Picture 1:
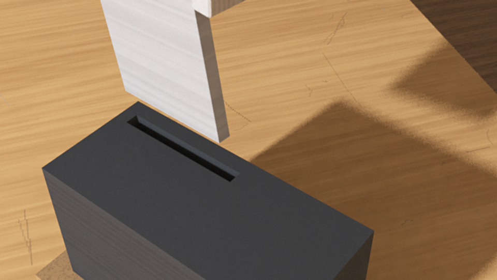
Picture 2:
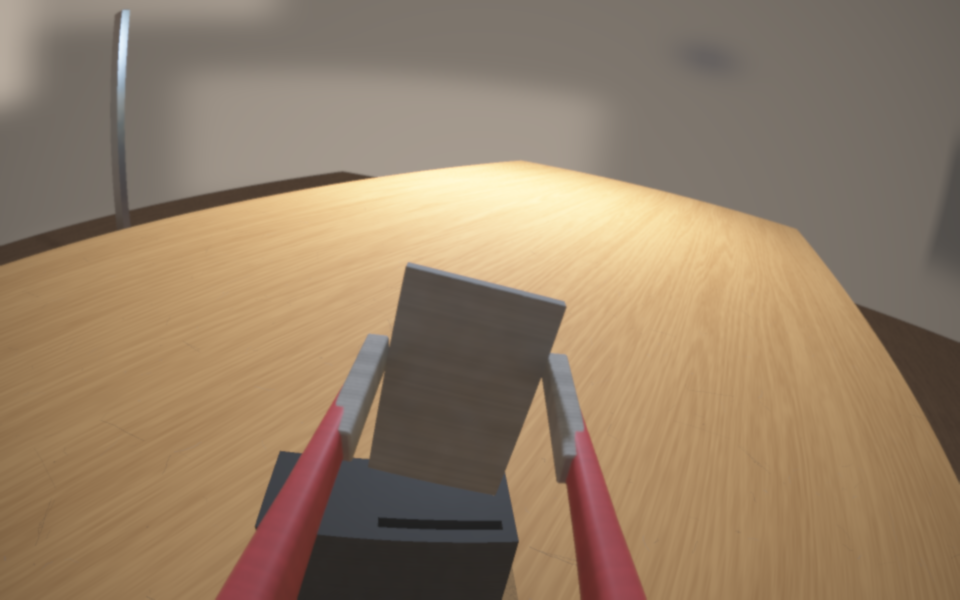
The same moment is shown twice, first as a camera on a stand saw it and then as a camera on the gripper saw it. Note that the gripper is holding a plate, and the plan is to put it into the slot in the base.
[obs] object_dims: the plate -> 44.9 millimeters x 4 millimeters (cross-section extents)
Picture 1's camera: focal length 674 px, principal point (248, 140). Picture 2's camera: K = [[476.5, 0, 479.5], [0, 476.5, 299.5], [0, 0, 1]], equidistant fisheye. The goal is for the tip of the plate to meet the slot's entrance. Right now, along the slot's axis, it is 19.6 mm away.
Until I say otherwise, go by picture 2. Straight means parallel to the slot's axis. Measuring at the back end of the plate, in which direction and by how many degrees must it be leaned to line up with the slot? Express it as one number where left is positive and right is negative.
+8°
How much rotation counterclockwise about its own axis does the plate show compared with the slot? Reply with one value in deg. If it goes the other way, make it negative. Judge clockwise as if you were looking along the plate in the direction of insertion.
-7
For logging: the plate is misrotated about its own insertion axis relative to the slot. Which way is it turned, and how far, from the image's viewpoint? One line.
clockwise 7 degrees
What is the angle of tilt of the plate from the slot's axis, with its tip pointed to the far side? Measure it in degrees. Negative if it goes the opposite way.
-1
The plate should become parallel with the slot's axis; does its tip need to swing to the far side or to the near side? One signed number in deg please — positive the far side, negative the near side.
1
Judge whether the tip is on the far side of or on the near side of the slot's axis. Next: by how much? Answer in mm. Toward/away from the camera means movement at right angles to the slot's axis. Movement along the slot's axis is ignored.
4 mm to the far side
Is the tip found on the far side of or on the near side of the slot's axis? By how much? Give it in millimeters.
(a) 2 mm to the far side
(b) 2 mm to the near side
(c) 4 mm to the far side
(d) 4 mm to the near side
c
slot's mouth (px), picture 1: (180, 146)
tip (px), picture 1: (174, 112)
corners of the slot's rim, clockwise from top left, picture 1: (126, 122), (136, 114), (240, 173), (230, 182)
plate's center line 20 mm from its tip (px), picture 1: (161, 54)
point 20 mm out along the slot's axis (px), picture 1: (175, 98)
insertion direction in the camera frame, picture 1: [0.01, 0.74, 0.67]
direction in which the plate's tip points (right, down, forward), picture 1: [0.12, 0.79, 0.60]
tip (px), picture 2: (432, 479)
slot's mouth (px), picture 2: (440, 524)
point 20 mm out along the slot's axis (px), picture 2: (444, 488)
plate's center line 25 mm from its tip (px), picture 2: (447, 424)
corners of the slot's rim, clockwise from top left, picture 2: (378, 517), (501, 520), (503, 529), (377, 527)
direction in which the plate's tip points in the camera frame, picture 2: [-0.25, 0.90, 0.37]
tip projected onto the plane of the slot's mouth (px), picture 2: (429, 515)
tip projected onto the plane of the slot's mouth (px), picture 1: (179, 159)
